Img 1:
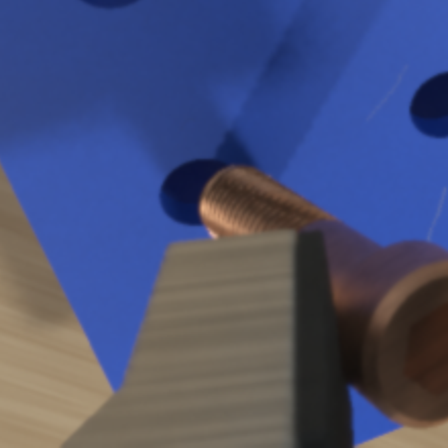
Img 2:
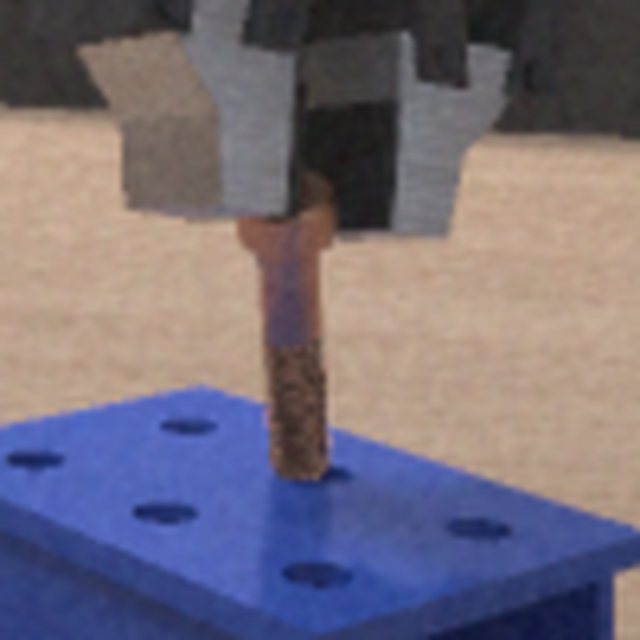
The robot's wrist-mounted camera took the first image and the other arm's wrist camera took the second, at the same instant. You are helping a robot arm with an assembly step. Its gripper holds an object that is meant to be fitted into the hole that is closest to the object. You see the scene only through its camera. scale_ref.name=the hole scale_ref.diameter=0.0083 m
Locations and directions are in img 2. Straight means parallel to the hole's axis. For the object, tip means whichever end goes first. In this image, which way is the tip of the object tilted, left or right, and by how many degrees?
Right, 4 degrees
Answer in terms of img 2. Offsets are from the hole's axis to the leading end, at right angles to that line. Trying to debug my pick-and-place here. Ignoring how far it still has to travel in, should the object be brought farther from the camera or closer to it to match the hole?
Farther
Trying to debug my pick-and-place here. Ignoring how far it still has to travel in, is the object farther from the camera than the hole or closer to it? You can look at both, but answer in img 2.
Closer
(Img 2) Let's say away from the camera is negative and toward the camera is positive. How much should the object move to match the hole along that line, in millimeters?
-1.1 mm
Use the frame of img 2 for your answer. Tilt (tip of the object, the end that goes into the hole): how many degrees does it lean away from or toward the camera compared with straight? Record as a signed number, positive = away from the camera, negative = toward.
23°
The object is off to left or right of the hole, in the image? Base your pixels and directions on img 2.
Left
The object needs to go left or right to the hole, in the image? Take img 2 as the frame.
Right
